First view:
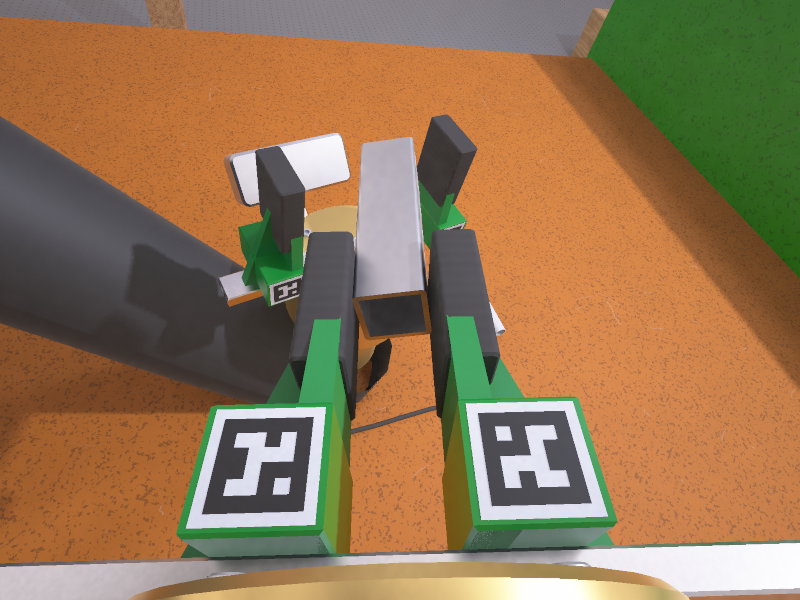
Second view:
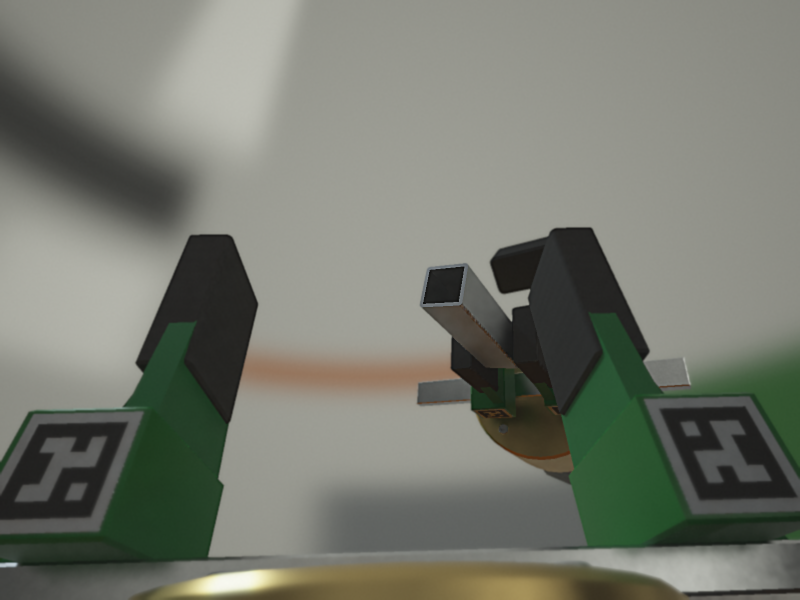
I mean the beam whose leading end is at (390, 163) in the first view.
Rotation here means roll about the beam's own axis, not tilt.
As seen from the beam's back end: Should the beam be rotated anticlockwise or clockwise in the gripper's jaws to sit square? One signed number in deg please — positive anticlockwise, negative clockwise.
-8
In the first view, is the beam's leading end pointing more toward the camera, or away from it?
away
